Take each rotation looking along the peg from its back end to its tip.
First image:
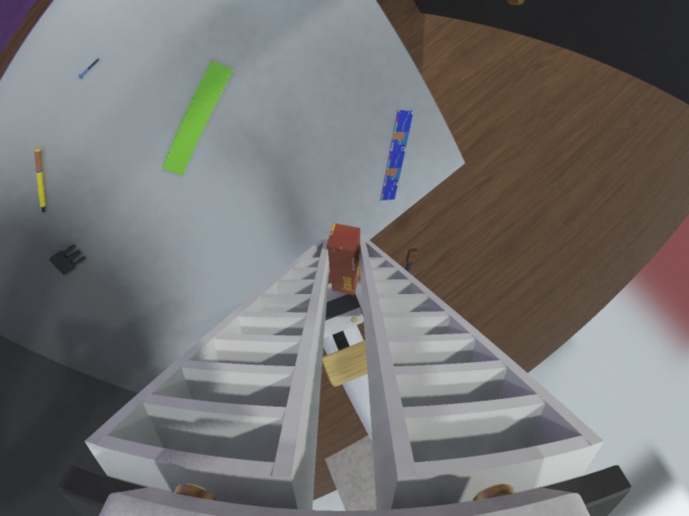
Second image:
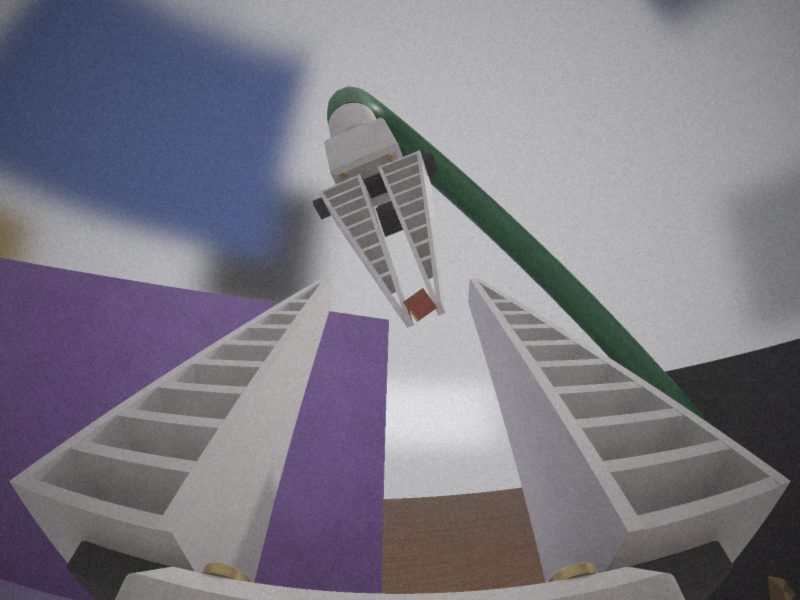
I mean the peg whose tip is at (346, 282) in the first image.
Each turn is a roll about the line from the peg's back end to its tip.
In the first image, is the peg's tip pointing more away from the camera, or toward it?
Away

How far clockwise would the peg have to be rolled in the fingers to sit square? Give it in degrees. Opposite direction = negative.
-14

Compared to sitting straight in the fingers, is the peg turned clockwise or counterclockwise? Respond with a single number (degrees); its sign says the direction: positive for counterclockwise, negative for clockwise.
-14
